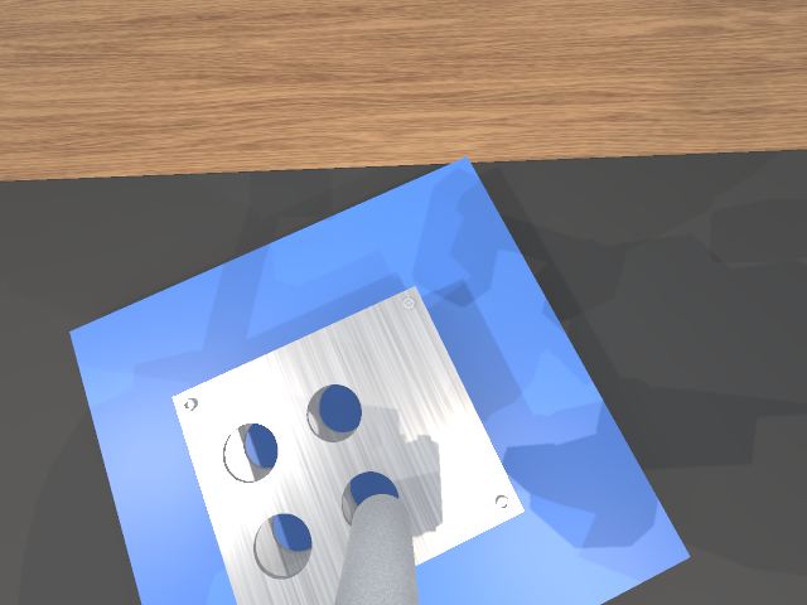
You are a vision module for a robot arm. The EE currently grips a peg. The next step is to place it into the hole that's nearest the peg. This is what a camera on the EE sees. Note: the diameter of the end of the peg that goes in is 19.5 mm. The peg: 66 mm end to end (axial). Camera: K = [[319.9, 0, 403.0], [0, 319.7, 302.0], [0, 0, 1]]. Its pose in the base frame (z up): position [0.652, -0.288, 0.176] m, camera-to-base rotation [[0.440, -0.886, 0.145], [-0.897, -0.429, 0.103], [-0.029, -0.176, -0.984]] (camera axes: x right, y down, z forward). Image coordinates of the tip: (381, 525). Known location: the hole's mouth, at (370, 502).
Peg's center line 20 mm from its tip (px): (379, 569)
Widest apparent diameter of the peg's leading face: 63 px
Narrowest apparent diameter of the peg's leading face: 58 px
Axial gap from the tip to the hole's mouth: 6.4 mm
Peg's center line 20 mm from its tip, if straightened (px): (374, 563)
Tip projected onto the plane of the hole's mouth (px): (383, 515)

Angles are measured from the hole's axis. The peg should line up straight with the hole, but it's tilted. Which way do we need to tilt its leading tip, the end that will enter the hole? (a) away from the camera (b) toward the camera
a

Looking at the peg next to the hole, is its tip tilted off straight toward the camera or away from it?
Its tip is tilted off toward the camera.

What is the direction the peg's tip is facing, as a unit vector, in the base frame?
[0.04, 0.09, -1.00]

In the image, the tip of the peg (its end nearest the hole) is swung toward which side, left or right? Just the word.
left

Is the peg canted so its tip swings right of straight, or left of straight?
Left

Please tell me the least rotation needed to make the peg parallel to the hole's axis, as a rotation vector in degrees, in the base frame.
[-5, 2, 0]

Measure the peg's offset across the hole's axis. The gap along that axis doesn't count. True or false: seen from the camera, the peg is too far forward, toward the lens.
False

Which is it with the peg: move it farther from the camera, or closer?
Move it closer to the camera, 2.8 mm.

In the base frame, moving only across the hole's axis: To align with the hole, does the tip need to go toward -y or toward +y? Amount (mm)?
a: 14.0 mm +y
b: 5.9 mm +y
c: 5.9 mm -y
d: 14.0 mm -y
b
